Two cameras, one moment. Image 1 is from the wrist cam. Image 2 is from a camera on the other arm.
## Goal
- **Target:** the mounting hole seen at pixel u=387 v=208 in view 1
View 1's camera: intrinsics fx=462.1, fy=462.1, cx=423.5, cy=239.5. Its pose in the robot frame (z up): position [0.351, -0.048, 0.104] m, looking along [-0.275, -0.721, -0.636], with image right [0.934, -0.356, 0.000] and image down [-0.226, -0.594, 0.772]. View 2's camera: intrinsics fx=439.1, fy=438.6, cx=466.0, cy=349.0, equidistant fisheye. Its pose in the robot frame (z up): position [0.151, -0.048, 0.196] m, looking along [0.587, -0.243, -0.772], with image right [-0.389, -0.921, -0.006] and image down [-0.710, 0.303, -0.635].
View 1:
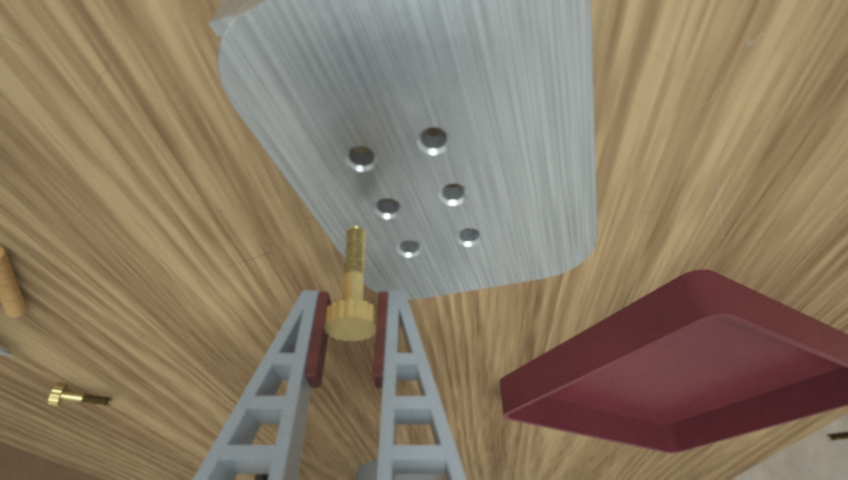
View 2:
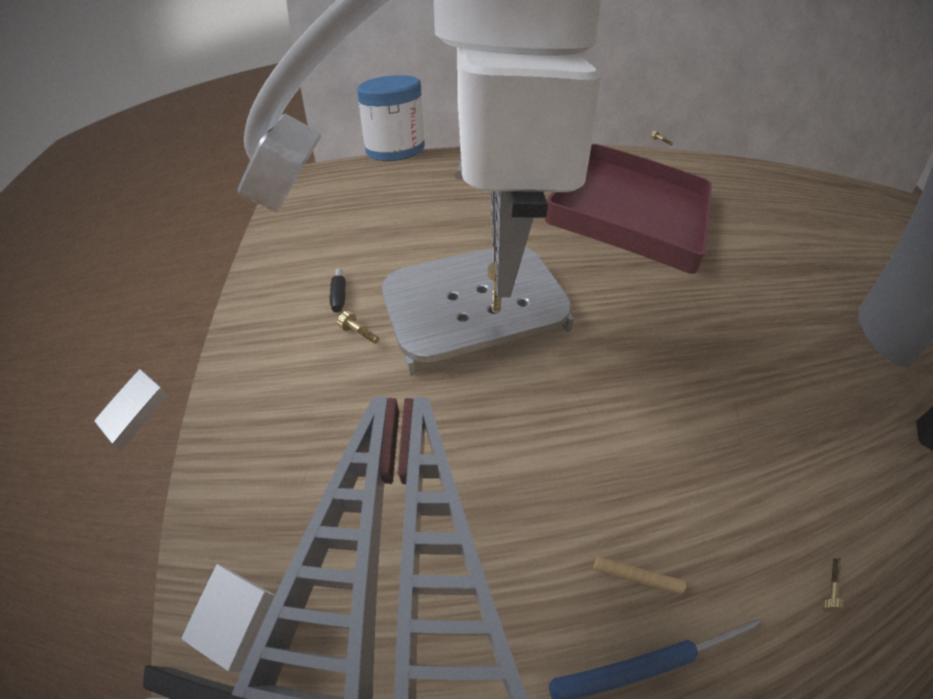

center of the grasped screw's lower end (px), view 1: x=356, y=231
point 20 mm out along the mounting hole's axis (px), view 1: x=383, y=268
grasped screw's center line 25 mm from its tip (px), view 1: x=351, y=315
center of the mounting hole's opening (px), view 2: x=493, y=309
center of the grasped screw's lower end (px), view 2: x=496, y=309
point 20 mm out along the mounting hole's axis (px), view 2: x=494, y=283
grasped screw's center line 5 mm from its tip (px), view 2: x=496, y=302
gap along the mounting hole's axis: 7.7 mm
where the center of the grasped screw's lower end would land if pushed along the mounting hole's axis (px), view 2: x=495, y=319
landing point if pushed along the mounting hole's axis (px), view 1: x=358, y=210
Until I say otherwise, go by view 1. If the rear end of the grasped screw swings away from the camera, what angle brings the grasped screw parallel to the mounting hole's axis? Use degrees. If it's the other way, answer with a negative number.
0
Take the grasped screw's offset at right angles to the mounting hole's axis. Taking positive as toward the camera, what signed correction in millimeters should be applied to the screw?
+1.9 mm
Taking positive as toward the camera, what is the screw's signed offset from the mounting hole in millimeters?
-1.9 mm
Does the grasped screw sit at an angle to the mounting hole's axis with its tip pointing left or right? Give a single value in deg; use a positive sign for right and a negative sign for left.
-3
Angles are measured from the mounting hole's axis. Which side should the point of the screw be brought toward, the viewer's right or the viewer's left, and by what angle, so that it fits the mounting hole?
The viewer's right, 3°
